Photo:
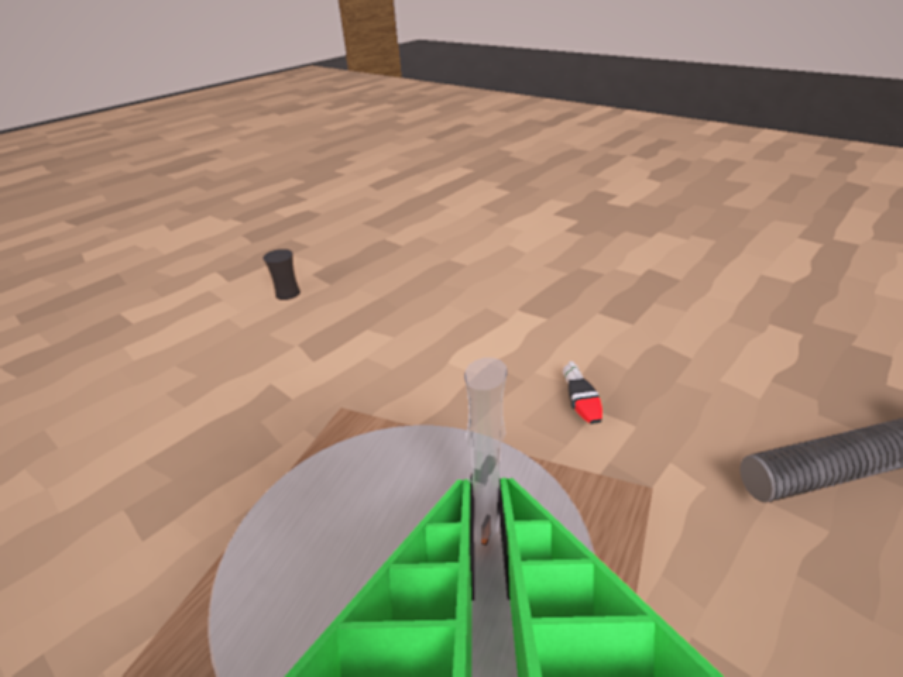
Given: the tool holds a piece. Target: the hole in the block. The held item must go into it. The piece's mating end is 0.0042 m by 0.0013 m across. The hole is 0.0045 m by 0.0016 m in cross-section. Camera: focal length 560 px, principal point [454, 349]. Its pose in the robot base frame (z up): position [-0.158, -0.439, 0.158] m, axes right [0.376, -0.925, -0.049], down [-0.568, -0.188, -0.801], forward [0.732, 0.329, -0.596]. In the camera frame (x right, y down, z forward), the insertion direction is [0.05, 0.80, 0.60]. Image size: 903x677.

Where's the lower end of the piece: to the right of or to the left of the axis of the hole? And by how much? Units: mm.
0.0 mm
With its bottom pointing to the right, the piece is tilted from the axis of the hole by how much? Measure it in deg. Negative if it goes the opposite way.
-1
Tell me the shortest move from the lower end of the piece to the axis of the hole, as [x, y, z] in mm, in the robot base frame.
[0.0, 0.0, 0.0]
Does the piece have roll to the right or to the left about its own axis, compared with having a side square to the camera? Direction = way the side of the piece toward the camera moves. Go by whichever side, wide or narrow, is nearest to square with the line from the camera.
Left
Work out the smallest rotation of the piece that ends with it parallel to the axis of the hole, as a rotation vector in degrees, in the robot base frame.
[-1, 2, 0]
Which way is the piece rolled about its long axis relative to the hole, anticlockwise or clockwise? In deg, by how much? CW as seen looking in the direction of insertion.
Clockwise, 2 degrees
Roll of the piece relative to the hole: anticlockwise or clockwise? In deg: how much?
Clockwise, 2 degrees
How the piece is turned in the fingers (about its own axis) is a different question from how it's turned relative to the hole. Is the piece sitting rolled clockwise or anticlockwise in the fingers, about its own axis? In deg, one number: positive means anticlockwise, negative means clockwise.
-24
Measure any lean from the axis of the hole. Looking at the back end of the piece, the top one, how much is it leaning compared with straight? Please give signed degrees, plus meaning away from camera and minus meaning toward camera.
-2°
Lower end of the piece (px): [486, 537]
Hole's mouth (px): [486, 538]
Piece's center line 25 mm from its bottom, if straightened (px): [484, 479]
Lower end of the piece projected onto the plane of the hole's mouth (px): [486, 538]
